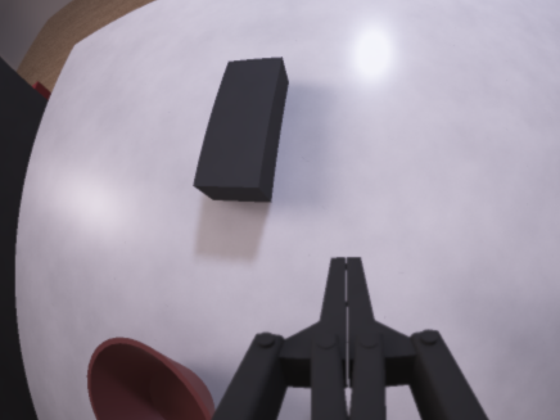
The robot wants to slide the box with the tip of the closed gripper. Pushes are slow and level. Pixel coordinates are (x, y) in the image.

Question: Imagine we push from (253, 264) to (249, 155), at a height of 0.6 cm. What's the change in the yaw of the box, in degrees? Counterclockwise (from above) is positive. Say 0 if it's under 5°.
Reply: 0
